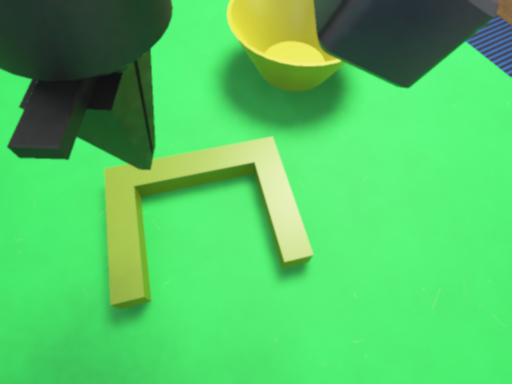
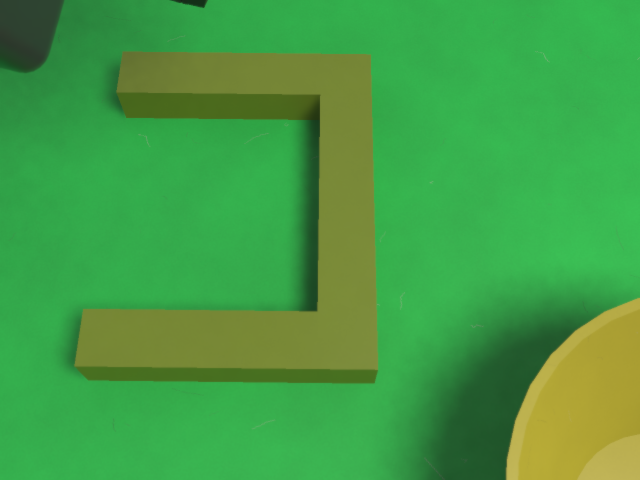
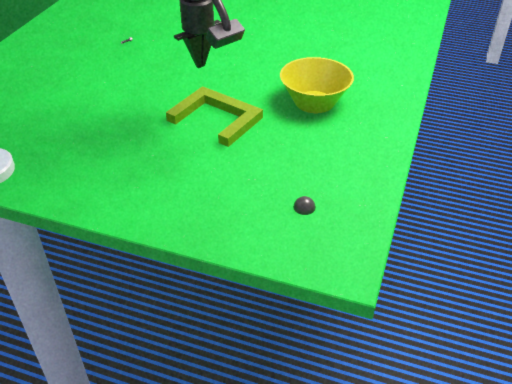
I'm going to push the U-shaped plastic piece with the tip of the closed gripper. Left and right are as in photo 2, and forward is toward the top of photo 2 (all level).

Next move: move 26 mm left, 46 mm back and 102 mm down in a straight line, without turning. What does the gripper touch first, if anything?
Nothing
